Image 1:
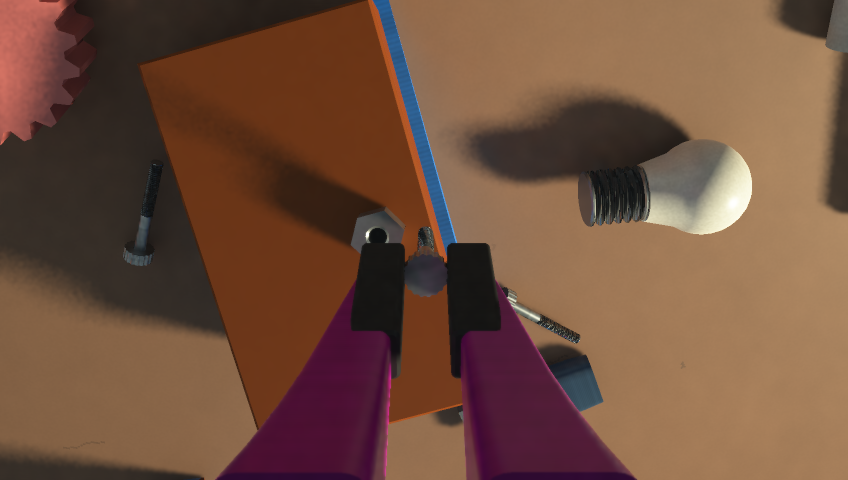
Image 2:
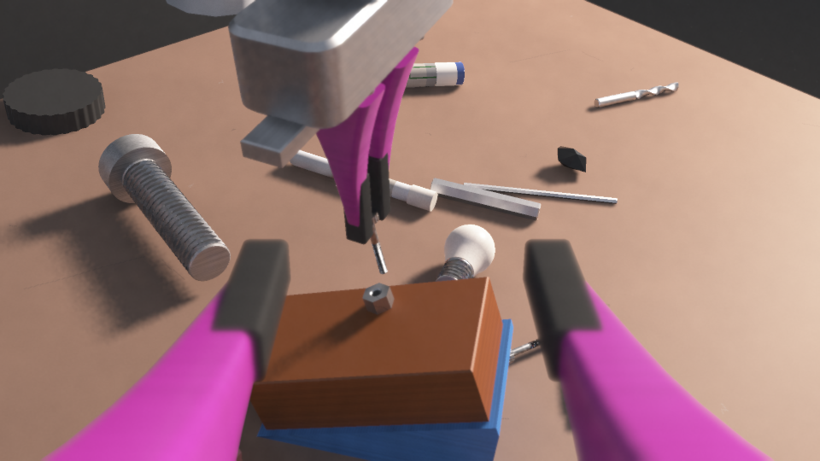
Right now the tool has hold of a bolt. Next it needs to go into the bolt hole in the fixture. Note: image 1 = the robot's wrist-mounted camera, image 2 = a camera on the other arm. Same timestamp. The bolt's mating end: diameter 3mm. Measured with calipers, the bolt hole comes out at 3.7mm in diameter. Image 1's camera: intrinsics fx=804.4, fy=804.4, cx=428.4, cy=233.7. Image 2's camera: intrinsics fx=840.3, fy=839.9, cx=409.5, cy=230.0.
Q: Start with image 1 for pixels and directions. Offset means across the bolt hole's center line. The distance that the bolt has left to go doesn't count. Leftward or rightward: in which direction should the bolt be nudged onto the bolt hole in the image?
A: Leftward

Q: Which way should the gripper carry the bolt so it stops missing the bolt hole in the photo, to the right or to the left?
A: It should carry it to the left.

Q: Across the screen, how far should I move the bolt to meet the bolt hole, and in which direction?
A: 9.4 mm to the left

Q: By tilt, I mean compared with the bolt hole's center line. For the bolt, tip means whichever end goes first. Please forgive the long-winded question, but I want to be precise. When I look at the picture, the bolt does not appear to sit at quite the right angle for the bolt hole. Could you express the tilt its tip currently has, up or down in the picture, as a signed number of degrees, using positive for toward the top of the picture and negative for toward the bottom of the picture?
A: +5°

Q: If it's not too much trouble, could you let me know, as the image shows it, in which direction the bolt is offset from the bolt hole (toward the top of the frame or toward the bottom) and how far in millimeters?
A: Toward the top of the frame, 1.1 mm

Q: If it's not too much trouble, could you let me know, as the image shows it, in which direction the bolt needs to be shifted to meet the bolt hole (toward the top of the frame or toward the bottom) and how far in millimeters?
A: Toward the bottom of the frame, 1.1 mm
